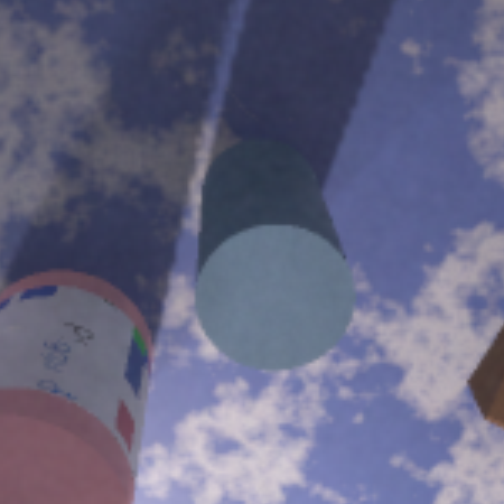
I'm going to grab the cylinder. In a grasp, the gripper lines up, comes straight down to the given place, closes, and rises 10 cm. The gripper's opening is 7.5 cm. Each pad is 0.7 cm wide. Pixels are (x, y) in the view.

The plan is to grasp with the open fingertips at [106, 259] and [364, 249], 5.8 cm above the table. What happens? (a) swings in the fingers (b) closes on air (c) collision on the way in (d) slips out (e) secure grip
e
